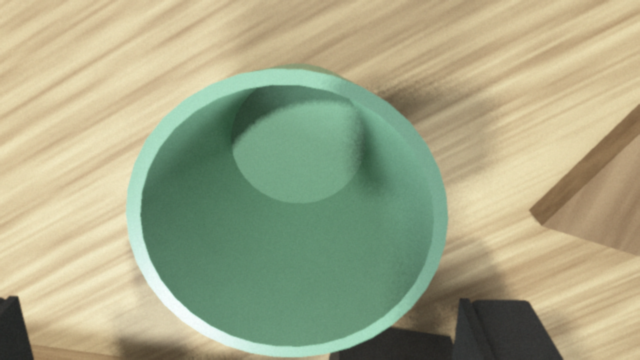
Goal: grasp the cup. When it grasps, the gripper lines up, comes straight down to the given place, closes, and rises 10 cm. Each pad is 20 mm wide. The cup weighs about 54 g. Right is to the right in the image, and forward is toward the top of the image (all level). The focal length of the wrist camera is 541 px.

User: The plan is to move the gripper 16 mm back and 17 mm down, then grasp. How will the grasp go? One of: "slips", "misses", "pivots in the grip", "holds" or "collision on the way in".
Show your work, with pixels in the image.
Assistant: Open fingertips: (75, 338) and (434, 340)
Their height above the table: 76 mm
Way in: clear.
Between the pads: nothing. They close 4 mm short of it.
Answer: misses

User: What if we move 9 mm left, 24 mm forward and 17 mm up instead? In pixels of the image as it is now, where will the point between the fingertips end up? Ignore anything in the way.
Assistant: (169, 283)
